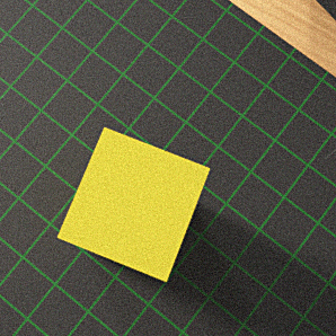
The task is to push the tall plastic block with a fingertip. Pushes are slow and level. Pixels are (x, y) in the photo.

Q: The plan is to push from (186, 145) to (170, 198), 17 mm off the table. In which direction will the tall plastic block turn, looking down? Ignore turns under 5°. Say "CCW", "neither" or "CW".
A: CW
